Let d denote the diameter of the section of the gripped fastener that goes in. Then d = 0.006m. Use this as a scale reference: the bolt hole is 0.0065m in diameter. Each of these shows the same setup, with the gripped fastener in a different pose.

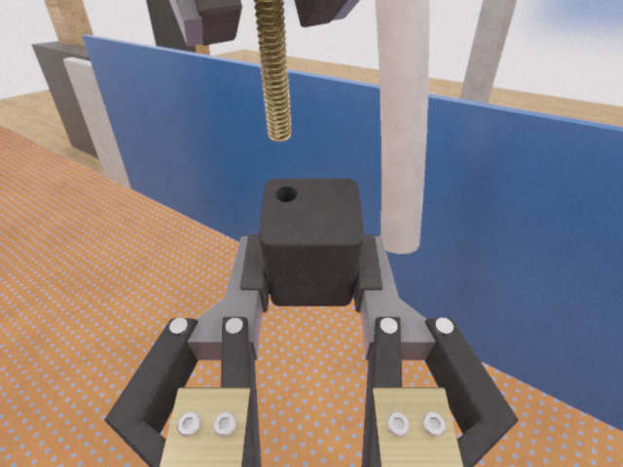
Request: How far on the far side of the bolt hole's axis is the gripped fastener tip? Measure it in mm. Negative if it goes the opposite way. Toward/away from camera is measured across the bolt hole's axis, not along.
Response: 1.9

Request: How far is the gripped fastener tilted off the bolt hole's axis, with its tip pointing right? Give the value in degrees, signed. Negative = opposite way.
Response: 0

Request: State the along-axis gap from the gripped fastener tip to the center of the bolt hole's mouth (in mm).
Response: 19.9

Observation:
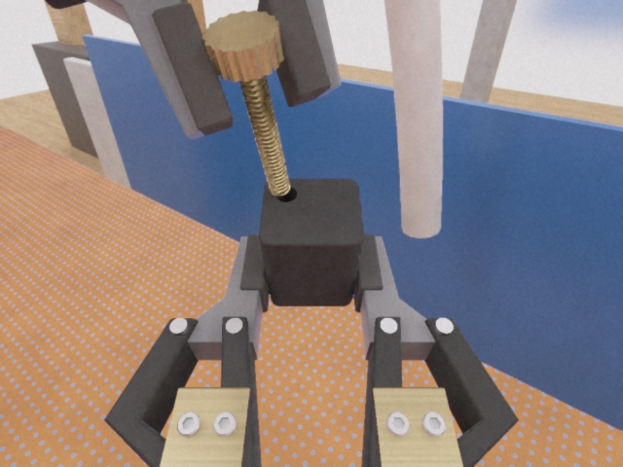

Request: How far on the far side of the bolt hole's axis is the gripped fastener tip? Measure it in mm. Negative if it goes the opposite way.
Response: -0.6

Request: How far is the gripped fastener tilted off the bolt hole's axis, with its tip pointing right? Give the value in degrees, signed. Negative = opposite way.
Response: 6

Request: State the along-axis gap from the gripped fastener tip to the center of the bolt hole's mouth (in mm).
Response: 3.0

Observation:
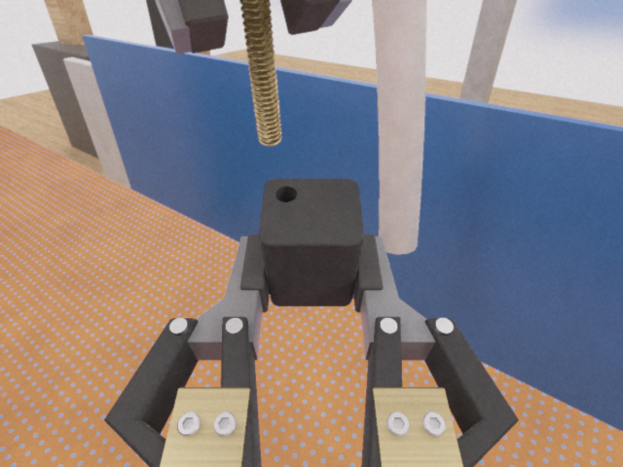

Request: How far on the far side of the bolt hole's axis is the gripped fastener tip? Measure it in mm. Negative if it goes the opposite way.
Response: 2.3

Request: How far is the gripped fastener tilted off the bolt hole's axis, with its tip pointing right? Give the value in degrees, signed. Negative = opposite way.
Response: 0

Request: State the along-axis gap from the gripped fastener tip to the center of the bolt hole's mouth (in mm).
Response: 18.3

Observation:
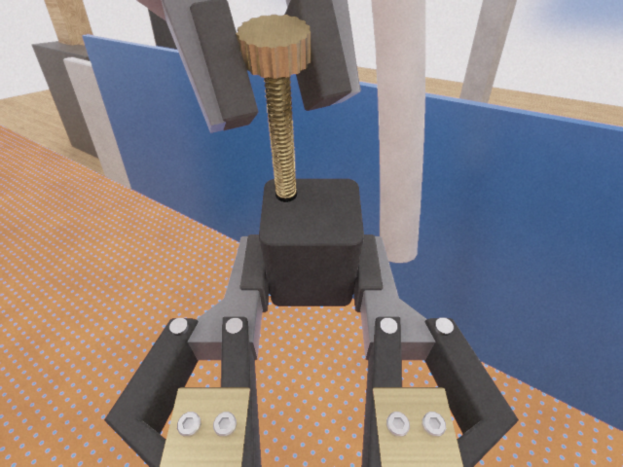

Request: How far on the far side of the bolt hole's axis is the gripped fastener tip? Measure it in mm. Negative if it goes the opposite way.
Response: 0.0

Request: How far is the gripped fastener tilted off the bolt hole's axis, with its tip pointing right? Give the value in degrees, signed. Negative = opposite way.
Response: 0

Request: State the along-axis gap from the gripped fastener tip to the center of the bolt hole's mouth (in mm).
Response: 1.1

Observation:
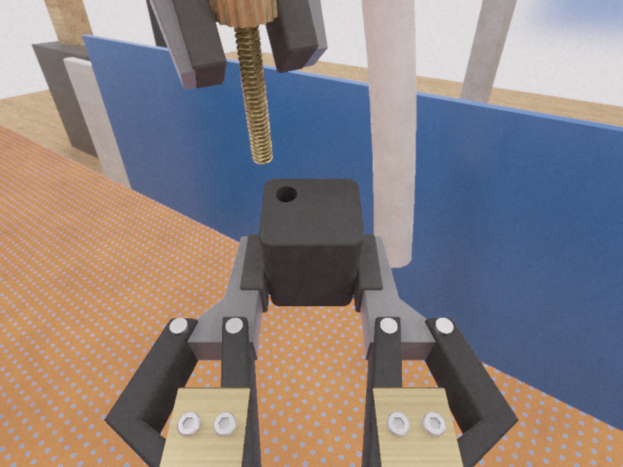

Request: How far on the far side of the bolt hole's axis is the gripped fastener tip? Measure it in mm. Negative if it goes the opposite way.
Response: 10.3

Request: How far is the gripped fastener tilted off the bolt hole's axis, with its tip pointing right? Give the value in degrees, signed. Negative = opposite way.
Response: 0

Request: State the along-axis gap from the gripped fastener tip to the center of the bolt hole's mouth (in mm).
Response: 5.4

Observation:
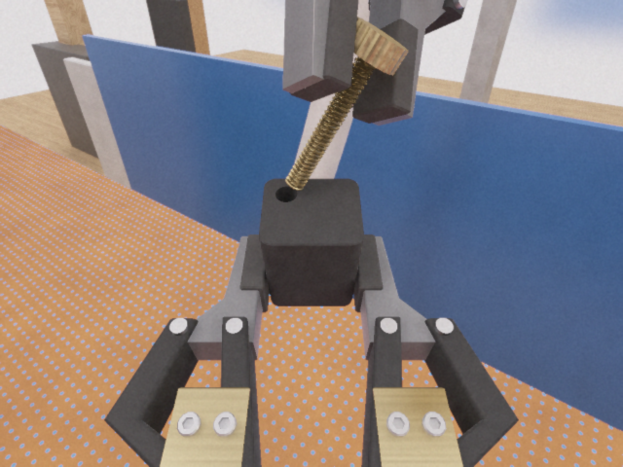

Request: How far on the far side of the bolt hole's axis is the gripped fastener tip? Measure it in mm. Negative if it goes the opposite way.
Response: 2.2

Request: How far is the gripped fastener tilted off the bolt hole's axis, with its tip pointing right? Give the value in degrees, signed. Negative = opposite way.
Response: -30

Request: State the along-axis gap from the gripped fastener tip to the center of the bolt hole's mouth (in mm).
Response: 1.5

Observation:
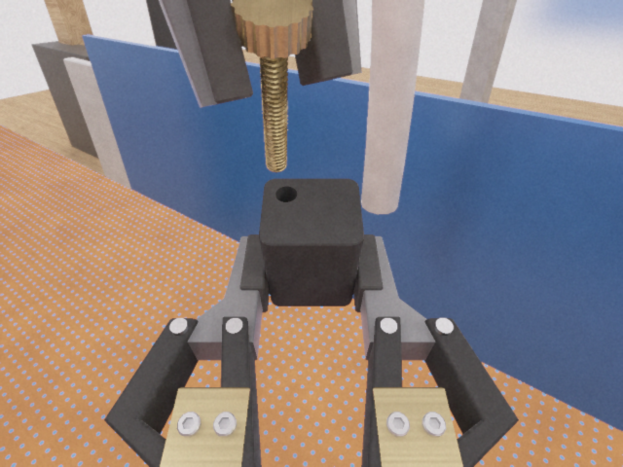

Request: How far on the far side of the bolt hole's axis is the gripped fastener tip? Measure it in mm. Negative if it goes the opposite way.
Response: 4.2

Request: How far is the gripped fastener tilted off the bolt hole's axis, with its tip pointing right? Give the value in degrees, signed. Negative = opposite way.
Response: -3

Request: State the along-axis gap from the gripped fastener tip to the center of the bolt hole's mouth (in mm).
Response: 7.9

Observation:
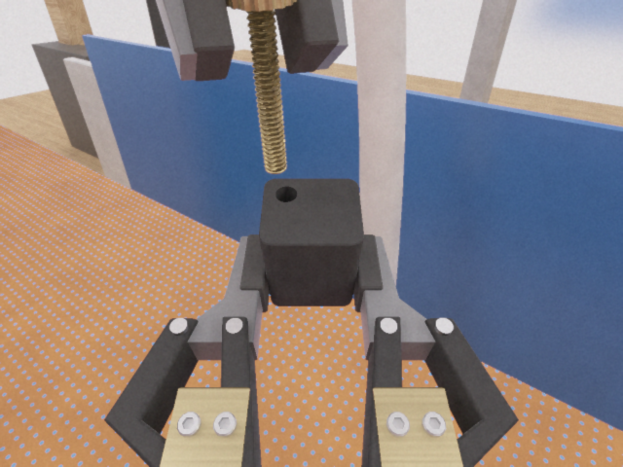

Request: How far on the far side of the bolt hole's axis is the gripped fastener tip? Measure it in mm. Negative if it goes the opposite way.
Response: -0.8

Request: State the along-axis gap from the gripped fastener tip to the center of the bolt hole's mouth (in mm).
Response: 11.1
